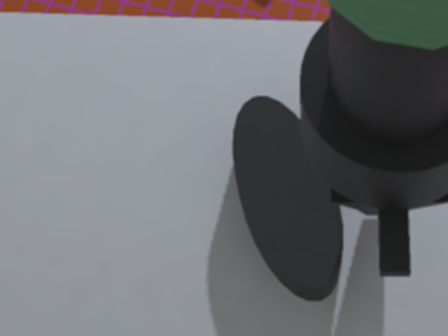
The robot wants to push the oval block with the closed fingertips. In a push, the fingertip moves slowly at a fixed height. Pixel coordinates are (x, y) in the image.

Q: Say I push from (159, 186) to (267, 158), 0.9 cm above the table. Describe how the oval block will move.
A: It slides, and turns clockwise by about 25° (seen from above).
